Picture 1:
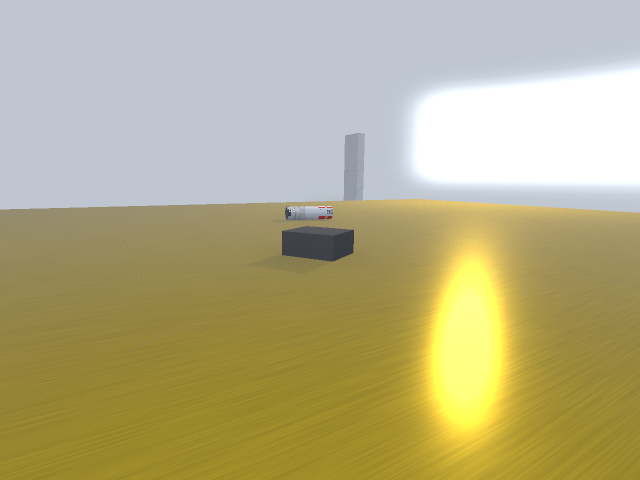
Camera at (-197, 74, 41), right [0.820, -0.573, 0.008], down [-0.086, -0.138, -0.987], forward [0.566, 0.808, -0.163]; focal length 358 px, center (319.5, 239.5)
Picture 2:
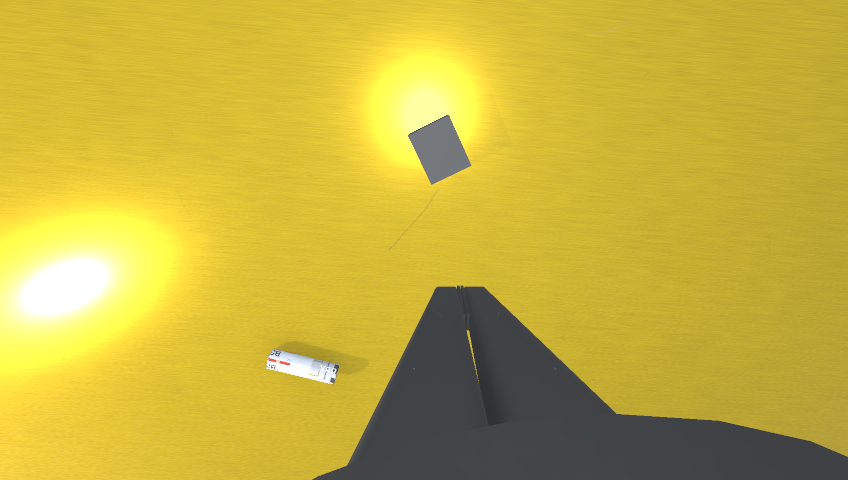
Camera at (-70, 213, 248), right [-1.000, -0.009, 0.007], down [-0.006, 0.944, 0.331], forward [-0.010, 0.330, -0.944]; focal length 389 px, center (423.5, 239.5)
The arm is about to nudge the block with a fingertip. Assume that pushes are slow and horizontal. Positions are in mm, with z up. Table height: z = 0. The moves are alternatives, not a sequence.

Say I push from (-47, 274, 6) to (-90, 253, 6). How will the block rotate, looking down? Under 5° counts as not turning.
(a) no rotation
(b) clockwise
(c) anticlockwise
c

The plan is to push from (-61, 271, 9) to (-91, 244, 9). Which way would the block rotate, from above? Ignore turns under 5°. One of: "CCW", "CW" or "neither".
CCW

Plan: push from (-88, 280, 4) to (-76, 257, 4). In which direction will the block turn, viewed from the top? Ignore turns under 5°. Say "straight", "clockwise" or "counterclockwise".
clockwise

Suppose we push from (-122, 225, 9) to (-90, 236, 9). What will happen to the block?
It slides along with almost no turn.
